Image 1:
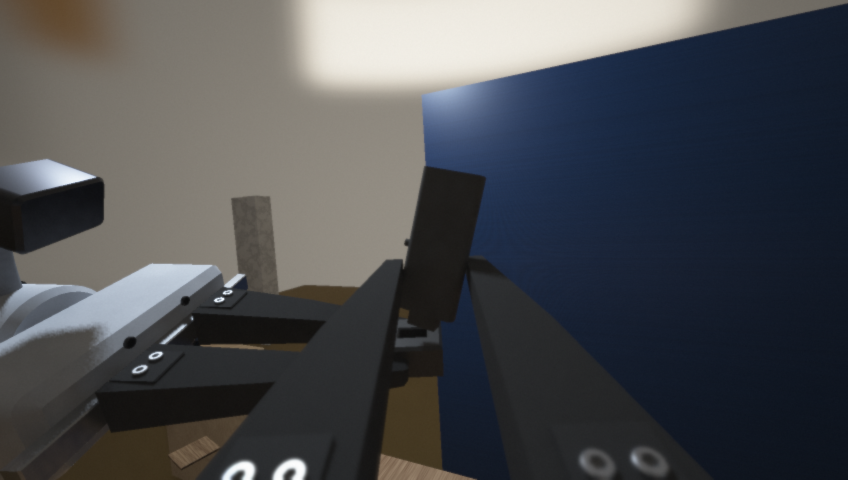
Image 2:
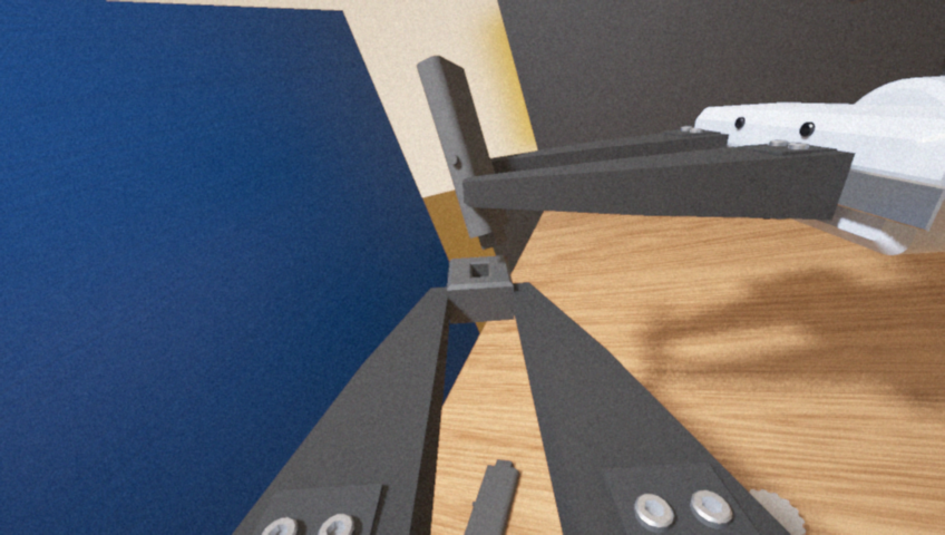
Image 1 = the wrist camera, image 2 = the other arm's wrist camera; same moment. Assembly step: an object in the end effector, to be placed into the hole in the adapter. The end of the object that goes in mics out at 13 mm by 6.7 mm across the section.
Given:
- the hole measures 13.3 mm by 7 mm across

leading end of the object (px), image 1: [422, 325]
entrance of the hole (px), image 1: [412, 332]
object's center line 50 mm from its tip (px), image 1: [445, 215]
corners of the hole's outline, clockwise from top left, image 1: [399, 328], [426, 327], [426, 336], [398, 337]
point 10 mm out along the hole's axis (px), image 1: [411, 314]
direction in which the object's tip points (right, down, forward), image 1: [-0.20, 0.97, 0.11]
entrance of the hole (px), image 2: [480, 269]
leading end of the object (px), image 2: [495, 244]
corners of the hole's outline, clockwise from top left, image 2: [471, 262], [488, 261], [489, 275], [471, 277]
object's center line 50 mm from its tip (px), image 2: [457, 118]
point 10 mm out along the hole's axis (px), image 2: [478, 245]
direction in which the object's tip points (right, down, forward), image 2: [0.29, 0.94, 0.18]
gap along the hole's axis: 8 mm
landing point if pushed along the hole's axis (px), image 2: [495, 262]
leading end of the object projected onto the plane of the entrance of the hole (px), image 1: [423, 340]
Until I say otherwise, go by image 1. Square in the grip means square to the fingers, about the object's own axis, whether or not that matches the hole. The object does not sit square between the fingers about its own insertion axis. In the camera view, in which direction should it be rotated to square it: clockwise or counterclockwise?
Counterclockwise
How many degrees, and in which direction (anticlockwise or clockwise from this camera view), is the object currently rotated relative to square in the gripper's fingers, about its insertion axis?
19°, clockwise
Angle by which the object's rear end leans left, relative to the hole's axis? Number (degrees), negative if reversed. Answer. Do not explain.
-15
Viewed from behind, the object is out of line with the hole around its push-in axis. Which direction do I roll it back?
Counterclockwise
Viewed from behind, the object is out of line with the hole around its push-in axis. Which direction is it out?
Clockwise
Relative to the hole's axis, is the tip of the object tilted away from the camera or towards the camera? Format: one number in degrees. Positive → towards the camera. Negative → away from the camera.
+13
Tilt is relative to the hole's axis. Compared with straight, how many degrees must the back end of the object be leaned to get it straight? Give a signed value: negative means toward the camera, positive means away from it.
-13°
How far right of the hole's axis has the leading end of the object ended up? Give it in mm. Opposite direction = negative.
+5
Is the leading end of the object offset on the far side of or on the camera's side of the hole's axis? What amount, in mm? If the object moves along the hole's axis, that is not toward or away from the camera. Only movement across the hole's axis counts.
camera's side, 7 mm
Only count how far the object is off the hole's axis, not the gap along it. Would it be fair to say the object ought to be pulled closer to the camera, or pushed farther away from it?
pushed
